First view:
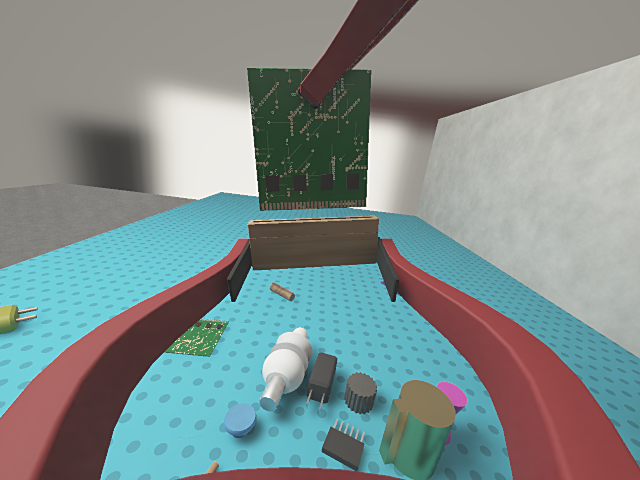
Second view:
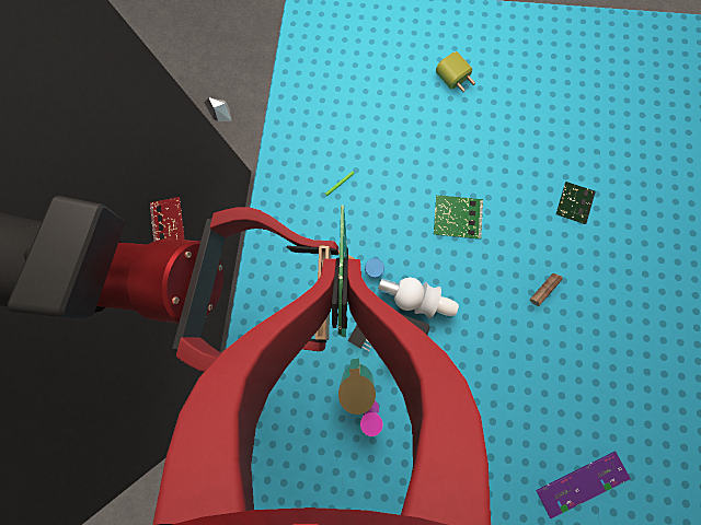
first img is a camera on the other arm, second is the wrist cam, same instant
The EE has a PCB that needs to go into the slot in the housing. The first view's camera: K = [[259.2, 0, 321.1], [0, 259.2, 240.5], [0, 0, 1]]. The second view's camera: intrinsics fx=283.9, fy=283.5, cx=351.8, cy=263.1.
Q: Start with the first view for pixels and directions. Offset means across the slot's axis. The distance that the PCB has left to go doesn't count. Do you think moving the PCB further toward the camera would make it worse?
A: No

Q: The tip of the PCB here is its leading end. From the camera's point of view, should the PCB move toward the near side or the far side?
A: Toward the near side.

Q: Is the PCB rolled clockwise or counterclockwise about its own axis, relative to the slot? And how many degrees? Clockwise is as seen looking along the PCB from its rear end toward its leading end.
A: 0 degrees
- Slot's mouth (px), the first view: (314, 219)
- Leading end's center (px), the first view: (314, 208)
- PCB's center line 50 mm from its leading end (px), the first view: (311, 106)
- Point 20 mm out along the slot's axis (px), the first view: (313, 177)
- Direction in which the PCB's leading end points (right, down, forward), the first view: [0.02, 0.95, 0.30]
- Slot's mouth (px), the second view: (322, 290)
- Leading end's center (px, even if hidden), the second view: (345, 291)
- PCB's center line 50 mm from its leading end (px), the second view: (342, 273)
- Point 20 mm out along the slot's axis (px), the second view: (318, 284)
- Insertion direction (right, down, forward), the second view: [0.01, 0.27, 0.96]
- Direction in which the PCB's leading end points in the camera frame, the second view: [0.01, 0.27, 0.96]
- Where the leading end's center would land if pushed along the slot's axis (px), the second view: (345, 292)
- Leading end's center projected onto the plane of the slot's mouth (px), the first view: (314, 212)

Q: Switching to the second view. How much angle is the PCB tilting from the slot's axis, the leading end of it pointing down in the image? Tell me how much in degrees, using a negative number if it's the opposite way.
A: 0
